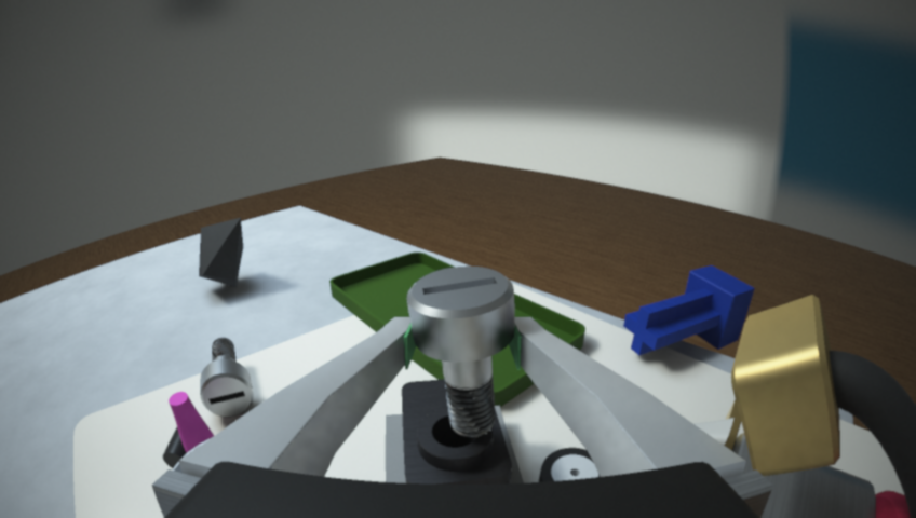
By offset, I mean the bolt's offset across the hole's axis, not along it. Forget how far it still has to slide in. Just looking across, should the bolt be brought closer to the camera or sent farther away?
closer

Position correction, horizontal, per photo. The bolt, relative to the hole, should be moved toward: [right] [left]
Left

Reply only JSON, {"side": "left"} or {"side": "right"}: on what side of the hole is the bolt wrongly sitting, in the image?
{"side": "right"}

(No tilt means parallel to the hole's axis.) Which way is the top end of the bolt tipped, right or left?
It's tipped left.

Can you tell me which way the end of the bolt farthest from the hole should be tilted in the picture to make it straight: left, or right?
Right
